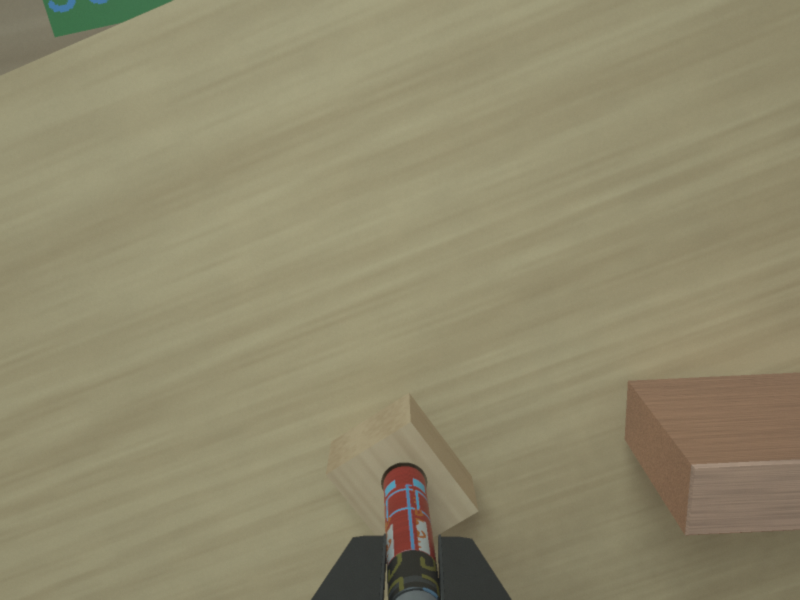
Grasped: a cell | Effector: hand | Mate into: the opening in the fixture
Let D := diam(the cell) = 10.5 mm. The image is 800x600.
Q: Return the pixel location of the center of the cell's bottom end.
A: (404, 483)

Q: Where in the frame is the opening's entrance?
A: (404, 482)

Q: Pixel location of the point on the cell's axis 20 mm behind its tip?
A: (408, 533)

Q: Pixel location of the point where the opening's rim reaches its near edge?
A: (403, 462)

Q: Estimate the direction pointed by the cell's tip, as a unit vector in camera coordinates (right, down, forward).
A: [-0.04, -0.31, 0.95]

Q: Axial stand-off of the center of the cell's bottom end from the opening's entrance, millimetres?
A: 1.8 mm

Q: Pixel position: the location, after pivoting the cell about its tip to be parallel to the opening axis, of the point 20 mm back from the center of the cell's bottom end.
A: (405, 533)

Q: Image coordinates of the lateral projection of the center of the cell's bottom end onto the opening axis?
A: (404, 486)

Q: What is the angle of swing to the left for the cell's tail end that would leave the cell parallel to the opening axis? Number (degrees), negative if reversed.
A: 1.8

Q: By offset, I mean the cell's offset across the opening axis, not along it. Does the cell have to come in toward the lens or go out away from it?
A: out

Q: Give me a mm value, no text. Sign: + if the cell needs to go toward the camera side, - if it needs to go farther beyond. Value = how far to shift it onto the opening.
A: -0.7
